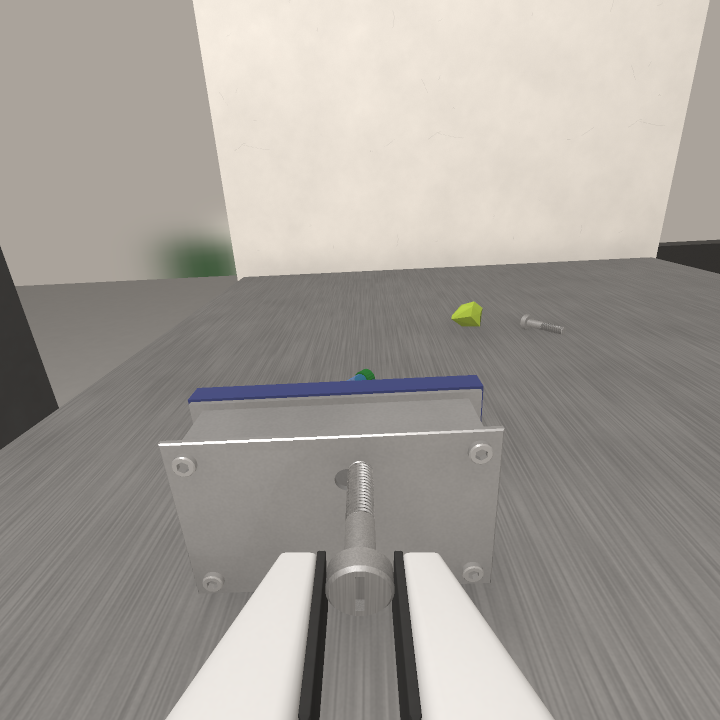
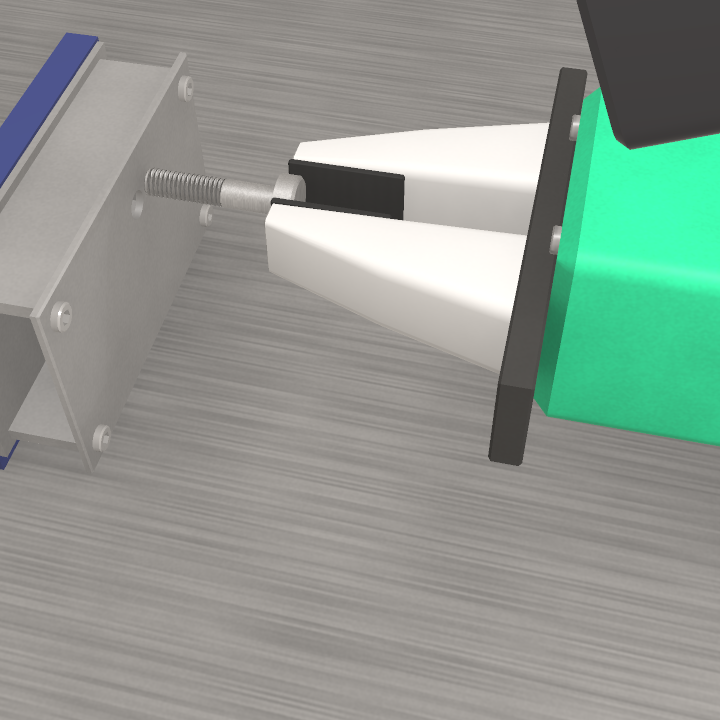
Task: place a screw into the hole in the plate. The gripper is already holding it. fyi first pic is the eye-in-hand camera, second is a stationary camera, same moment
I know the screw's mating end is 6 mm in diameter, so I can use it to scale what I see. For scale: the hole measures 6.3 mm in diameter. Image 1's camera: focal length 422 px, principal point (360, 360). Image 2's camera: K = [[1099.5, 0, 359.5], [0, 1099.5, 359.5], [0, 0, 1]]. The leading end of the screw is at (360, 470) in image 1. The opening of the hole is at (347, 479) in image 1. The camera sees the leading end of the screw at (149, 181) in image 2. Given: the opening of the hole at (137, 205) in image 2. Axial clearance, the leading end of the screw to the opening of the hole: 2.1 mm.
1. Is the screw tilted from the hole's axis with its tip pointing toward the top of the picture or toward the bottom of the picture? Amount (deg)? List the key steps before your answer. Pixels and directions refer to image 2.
Tip at (149, 181)
20 mm back along its center line: (241, 195)
If it were straight, that would be at (241, 195)
The difference has a component of 0.5 px toward the bottom of the picture
At about 4.95 px/mm, that's 0.5 / 4.95 = 0.1 mm
Its back end leans asin(0.1 / 20) = 0° that way
Answer: 0 degrees
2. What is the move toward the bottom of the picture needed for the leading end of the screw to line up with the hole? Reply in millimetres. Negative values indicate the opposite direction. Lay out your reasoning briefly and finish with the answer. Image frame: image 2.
Tip at (149, 181), hole at (137, 205)
Gap along the axis ≈ 2.1 mm
Pushed straight in, it lands at (139, 179)
Its miss has a component of 25.2 px toward the top of the picture
Scale that way ≈ 4.86 px/mm
Offset = 25.2 / 4.86 = 5.2 mm
Answer: 5.2
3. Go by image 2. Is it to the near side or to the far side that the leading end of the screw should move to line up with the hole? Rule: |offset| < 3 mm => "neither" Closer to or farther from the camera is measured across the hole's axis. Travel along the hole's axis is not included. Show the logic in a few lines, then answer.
Image 2: tip at (149, 181), hole at (137, 205)
Image 1: tip at (360, 470), hole at (347, 479)
Let g be the gap along the axis, d the offset away from image 2's camera, and s the offset downward in image 2
s ≈ -5.2 mm
In image 2 it looks 1.7 mm out along the axis: 0.93 g + 0.37 d = 1.7
In image 1 it looks 2.9 mm across the axis (right is positive): 0.78 d - 0.62 s = 2.9
Solving: g = 2.0 mm, d = -0.4 mm
Answer: neither
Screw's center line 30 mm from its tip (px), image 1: (359, 582)
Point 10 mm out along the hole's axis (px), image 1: (346, 509)
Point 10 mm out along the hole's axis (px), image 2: (183, 212)
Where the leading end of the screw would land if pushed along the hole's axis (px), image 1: (360, 465)
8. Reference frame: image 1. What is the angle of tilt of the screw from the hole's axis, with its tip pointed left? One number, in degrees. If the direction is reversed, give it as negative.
0
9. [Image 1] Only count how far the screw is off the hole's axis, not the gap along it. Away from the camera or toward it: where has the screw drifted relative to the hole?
Toward it
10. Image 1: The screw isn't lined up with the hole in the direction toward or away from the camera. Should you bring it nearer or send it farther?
Farther
